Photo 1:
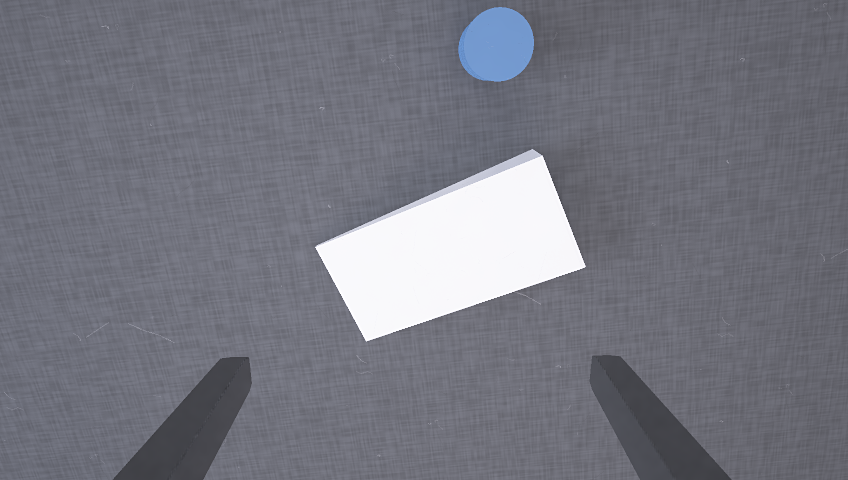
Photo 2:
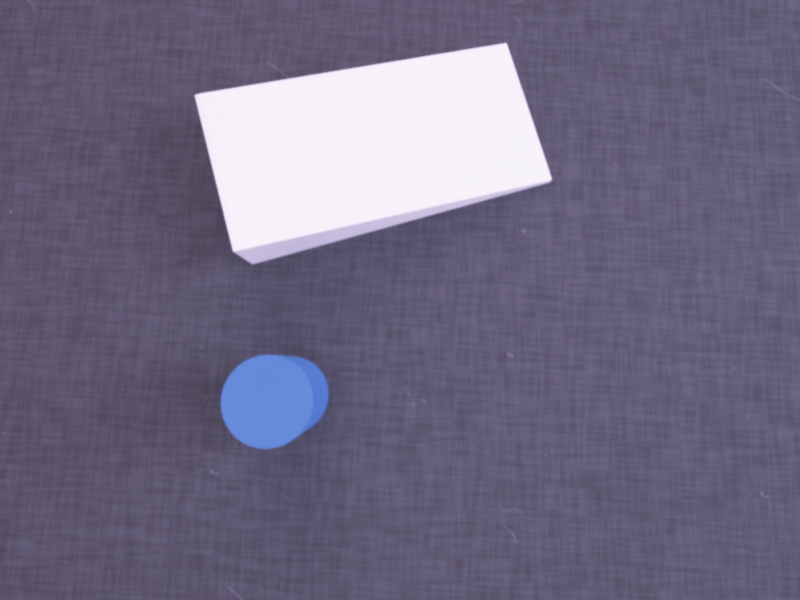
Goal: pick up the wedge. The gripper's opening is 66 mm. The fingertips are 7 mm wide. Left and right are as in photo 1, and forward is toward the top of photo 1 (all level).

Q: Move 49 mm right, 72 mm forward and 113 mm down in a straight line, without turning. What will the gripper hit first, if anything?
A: Nothing
